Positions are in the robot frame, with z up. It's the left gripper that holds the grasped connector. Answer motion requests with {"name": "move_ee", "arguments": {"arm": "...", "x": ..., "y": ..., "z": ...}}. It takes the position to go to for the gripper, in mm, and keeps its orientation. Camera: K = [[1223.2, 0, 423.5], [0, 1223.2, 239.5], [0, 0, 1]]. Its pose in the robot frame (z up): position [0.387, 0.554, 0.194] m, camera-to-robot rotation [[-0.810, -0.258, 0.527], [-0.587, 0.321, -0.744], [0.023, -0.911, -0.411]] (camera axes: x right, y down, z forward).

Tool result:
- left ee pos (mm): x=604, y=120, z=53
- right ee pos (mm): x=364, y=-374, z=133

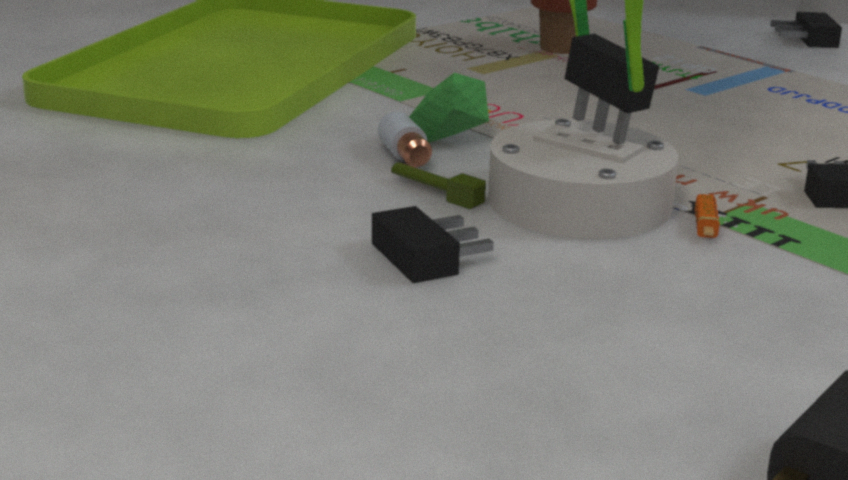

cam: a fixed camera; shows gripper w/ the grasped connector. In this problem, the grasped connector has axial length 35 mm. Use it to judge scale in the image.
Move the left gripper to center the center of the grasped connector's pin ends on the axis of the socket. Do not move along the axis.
{"name": "move_ee", "arguments": {"arm": "left", "x": 604, "y": 128, "z": 53}}
